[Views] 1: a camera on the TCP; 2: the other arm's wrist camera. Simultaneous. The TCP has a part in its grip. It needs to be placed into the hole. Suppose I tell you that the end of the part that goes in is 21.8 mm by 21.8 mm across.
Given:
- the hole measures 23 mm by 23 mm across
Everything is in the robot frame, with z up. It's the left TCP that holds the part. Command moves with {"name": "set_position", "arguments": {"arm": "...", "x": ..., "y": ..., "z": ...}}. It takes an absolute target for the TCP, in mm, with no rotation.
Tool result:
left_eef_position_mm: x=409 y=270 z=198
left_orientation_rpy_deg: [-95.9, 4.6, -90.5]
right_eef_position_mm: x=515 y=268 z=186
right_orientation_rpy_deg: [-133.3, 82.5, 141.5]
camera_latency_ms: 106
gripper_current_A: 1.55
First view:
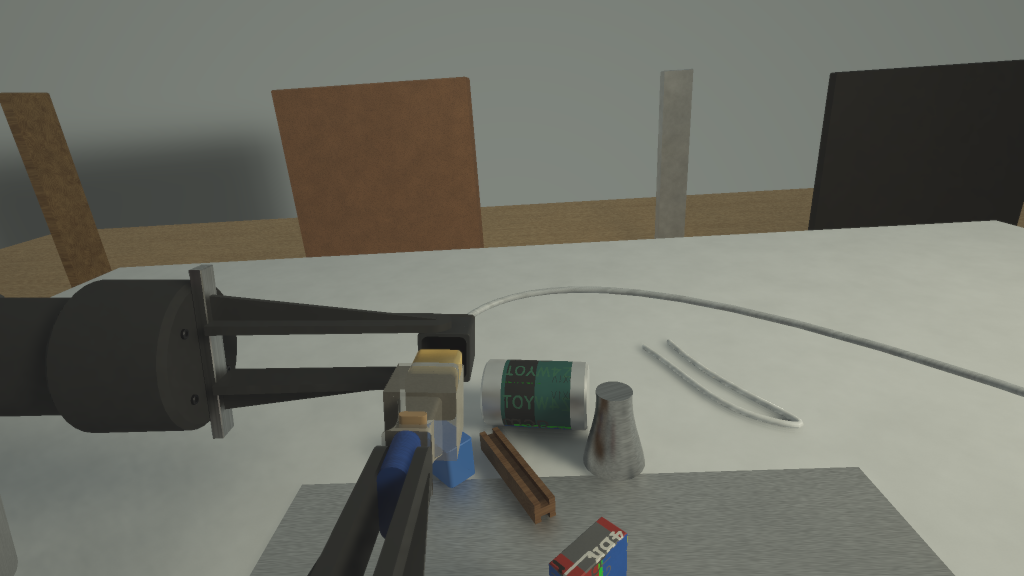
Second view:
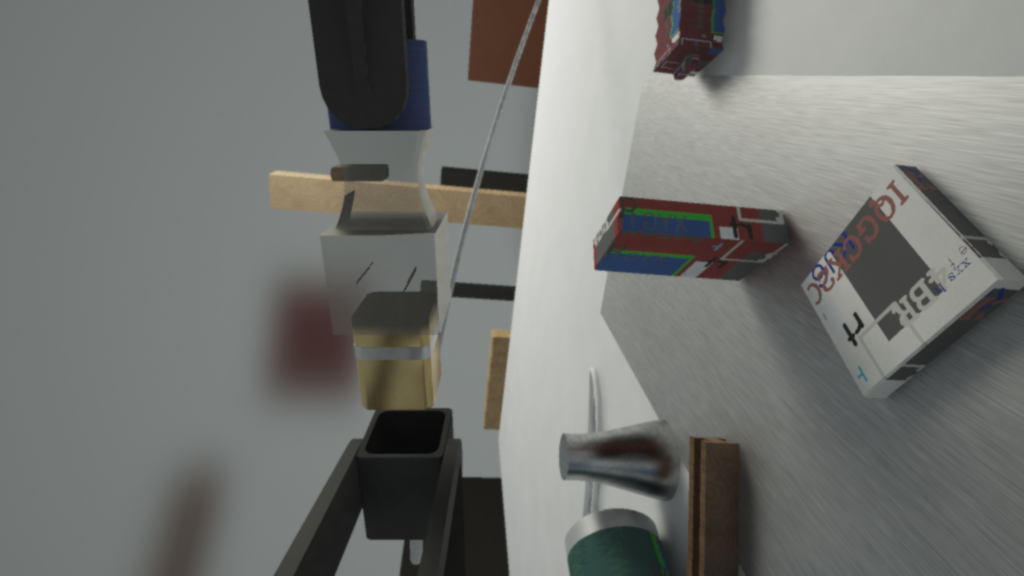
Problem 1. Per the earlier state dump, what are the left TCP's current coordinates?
x=409 y=270 z=198
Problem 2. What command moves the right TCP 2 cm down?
{"name": "set_position", "arguments": {"arm": "right", "x": 515, "y": 268, "z": 166}}
